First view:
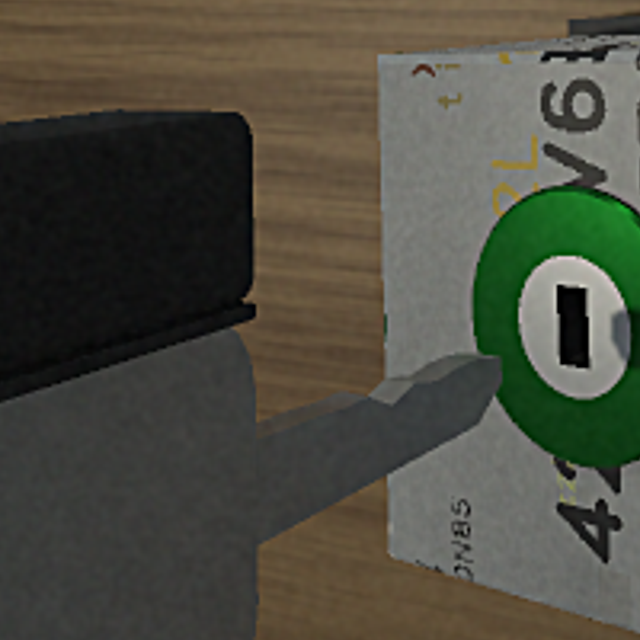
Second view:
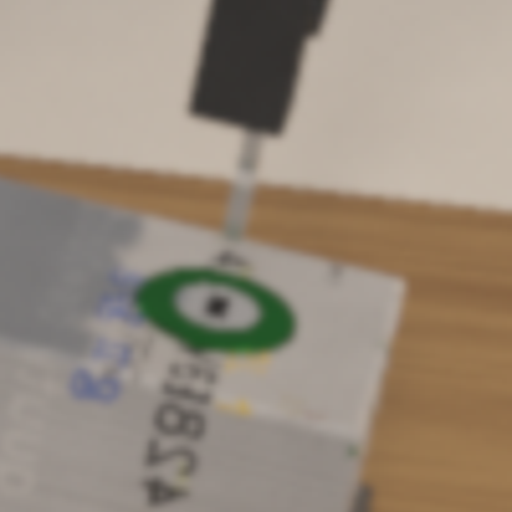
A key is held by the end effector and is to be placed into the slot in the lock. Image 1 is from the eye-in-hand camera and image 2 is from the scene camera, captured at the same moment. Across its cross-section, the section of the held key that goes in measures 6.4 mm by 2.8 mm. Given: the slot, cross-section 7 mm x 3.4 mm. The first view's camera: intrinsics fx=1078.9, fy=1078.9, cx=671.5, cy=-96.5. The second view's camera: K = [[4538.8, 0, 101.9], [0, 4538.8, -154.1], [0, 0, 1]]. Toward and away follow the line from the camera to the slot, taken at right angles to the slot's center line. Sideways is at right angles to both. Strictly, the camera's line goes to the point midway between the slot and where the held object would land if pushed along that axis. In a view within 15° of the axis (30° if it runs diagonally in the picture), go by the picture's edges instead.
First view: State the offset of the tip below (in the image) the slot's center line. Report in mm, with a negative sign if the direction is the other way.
0.0
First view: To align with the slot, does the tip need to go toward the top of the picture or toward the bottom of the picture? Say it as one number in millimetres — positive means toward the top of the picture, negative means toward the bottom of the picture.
0.0
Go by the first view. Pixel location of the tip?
(488,367)
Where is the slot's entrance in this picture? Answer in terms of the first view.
(573,326)
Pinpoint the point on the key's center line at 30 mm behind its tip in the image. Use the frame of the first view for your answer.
(141,535)
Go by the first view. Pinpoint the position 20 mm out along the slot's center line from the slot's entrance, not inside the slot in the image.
(413,403)
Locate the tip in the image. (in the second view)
(232,237)
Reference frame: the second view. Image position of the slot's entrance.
(217,306)
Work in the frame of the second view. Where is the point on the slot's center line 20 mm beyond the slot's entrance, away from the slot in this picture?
(243,188)
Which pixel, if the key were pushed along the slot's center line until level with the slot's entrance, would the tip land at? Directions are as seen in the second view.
(217,306)
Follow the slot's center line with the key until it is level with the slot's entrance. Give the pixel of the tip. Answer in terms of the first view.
(573,326)
